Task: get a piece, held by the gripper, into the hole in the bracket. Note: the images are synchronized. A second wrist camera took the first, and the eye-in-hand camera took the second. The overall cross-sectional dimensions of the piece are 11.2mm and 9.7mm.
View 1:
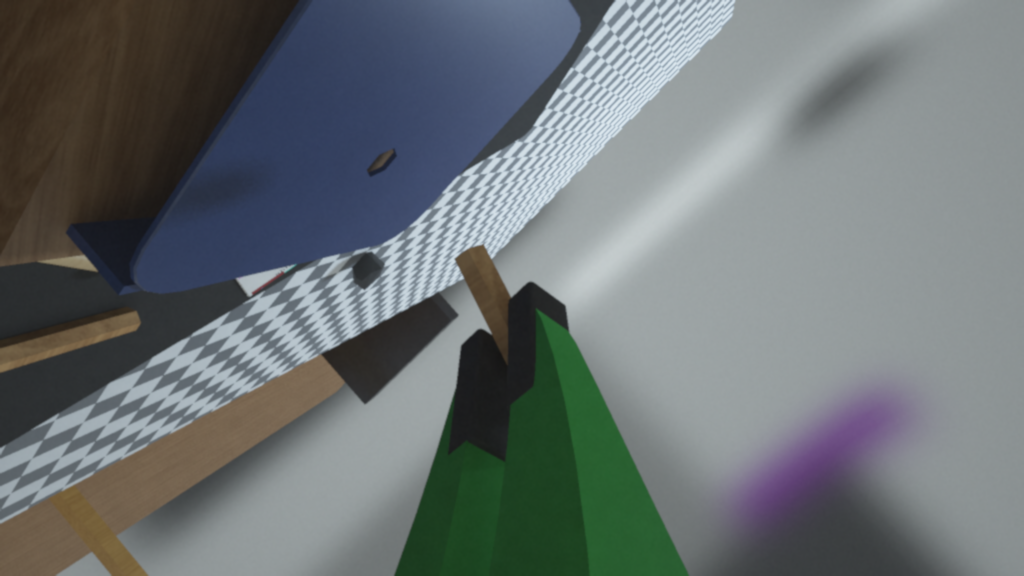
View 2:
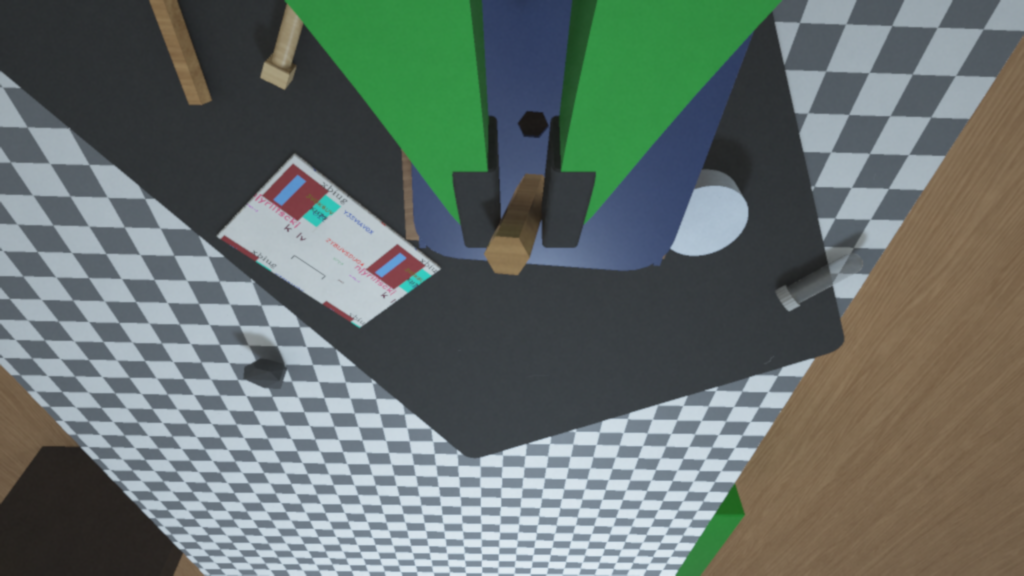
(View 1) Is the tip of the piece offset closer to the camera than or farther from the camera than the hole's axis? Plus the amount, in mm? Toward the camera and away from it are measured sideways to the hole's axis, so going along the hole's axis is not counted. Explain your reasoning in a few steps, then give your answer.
View 1: tip at (470, 253), hole at (382, 162)
View 2: tip at (533, 188), hole at (533, 124)
Let g be the gap along the axis, d the offset away from view 1's camera, and s the offset to the right in view 1
s ≈ 1.4 mm
In view 1 it looks 35.9 mm out along the axis: 0.93 g + 0.37 d = 35.9
In view 2 it looks 20.0 mm out along the axis: 0.44 g + 0.77 d + 0.47 s = 20.0
Solving: g = 37.0 mm, d = 4.0 mm
So: 4.0 mm farther
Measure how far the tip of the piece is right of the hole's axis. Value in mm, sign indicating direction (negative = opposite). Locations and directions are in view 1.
+1.4
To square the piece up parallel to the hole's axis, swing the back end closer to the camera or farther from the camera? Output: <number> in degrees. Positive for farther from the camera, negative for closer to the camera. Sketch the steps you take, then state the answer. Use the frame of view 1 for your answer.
If it were straight, the piece would be seen about 81° from end-on
It's seen about 73° from end-on
Its back end leans 81 - 73 = 8° closer to the camera, so its tip points farther from the camera
So: +8
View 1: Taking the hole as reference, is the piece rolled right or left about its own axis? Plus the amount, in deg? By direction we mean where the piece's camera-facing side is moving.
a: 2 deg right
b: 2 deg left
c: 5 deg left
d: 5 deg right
c
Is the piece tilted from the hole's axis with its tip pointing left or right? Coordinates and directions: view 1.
Right
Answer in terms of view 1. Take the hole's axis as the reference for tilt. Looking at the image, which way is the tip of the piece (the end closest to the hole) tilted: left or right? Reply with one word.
right
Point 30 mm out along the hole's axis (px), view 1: (449, 237)
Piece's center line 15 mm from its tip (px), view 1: (492, 297)
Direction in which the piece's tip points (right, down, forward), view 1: [-0.45, -0.87, 0.21]
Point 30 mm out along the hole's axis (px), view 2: (535, 165)
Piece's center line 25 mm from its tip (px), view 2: (522, 215)
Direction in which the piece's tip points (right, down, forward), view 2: [0.16, -0.46, 0.87]
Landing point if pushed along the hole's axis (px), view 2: (530, 135)
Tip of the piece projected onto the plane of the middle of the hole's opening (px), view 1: (389, 163)
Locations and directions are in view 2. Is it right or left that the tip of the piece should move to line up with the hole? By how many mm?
1.1 mm right
